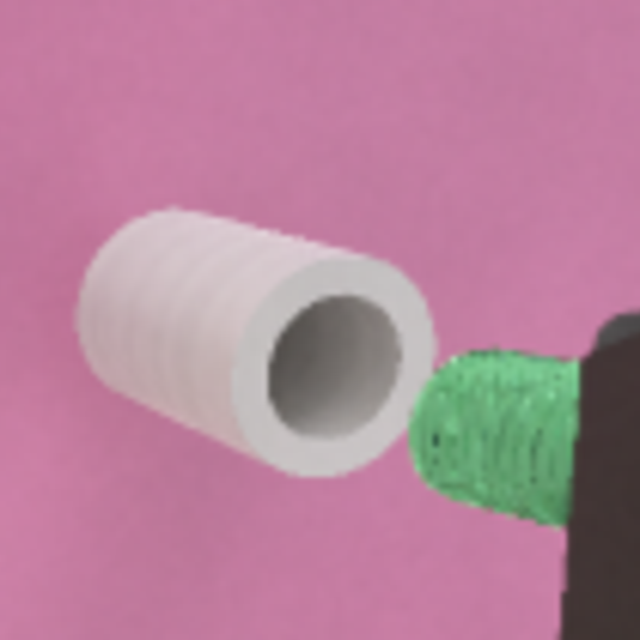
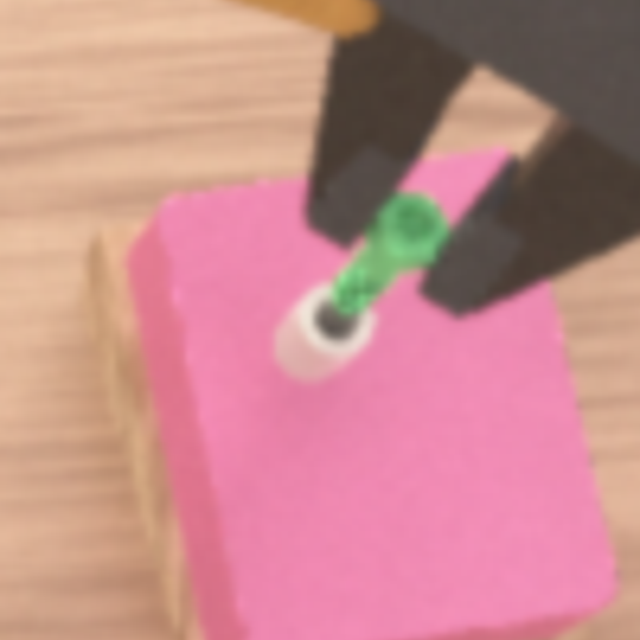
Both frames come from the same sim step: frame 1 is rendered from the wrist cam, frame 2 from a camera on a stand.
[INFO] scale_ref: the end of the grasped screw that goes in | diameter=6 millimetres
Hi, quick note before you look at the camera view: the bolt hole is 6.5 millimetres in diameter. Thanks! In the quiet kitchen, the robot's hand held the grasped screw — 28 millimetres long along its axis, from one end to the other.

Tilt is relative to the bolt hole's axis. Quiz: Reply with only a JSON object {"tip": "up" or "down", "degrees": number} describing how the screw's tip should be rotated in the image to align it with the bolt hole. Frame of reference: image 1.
{"tip": "up", "degrees": 5}
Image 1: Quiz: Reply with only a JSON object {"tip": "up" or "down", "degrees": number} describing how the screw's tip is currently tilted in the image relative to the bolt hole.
{"tip": "down", "degrees": 5}
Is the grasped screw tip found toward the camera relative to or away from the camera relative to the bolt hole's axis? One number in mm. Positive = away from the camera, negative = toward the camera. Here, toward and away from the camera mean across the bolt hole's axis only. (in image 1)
-0.9
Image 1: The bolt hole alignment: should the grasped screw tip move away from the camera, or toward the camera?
Away
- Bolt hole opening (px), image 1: (334, 368)
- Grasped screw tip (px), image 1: (472, 424)
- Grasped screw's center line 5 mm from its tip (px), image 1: (557, 441)
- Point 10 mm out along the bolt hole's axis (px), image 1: (468, 417)
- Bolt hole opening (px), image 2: (337, 318)
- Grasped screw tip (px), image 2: (352, 294)
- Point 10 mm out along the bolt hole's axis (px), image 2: (355, 301)
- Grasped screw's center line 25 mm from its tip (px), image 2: (407, 231)
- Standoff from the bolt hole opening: 11.7 mm
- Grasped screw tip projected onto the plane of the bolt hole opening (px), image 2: (331, 315)
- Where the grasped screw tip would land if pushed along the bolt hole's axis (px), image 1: (314, 366)
